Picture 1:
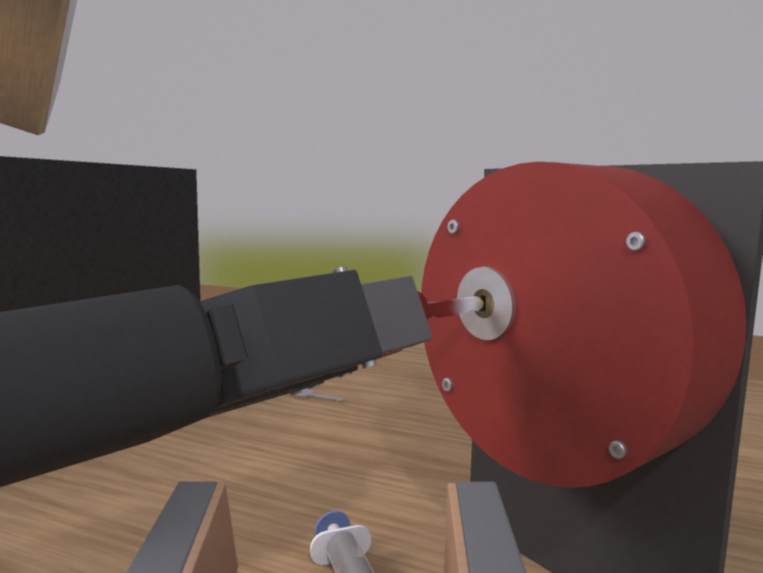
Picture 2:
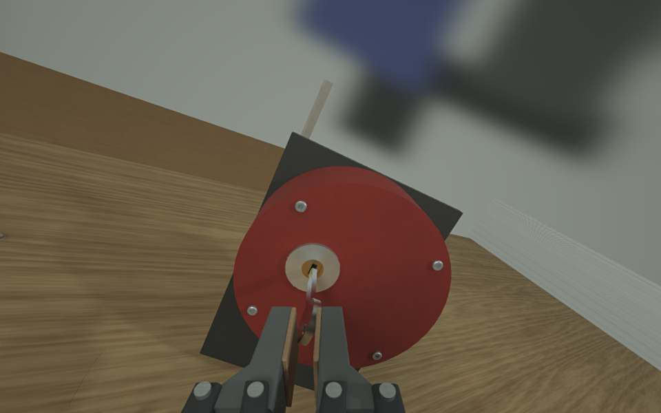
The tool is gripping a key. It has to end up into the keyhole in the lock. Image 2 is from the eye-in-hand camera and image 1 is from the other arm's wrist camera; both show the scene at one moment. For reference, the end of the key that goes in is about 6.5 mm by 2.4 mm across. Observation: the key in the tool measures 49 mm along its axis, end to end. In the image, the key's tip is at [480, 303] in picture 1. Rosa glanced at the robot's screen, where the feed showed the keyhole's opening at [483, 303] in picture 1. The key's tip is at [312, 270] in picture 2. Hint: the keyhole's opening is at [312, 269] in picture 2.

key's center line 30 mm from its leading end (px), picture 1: [427, 311]
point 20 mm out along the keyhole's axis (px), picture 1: [449, 308]
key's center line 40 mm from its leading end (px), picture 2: [308, 320]
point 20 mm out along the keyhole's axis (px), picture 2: [310, 290]
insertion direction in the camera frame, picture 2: [-0.02, -0.34, 0.94]
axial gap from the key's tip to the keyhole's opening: 2 mm
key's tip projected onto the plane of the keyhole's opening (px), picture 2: [312, 269]
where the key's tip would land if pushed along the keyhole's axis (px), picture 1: [483, 303]
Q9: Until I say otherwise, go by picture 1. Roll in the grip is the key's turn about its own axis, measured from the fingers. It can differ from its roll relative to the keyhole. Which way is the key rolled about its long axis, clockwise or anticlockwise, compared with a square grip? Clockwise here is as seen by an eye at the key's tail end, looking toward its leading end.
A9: clockwise
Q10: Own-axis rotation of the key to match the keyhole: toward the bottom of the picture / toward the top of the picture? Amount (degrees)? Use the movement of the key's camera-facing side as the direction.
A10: 0°
